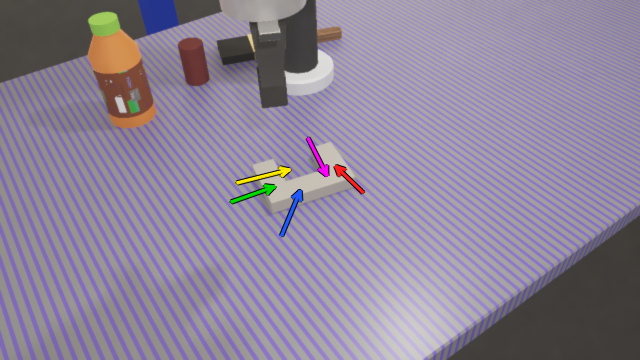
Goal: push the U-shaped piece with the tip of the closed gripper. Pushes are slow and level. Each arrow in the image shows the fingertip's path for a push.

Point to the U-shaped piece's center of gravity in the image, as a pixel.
[305, 178]
